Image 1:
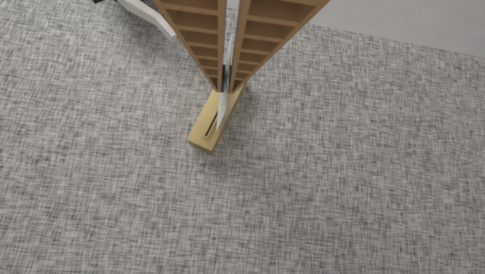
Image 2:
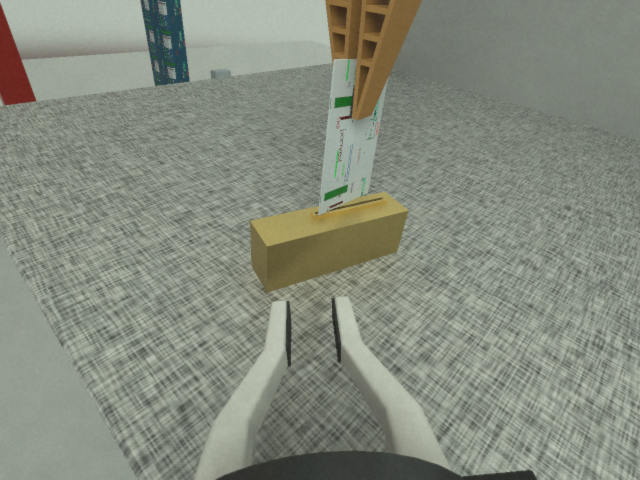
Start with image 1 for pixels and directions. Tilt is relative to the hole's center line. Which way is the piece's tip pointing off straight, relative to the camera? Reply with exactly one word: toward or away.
away
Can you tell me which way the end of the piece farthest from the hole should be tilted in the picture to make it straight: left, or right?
Left
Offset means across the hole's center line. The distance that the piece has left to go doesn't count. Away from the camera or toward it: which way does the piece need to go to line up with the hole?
toward
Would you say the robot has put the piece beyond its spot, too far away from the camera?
Yes
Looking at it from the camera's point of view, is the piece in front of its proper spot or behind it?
behind
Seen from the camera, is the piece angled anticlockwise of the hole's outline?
Yes
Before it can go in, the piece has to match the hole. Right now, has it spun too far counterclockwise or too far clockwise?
counterclockwise
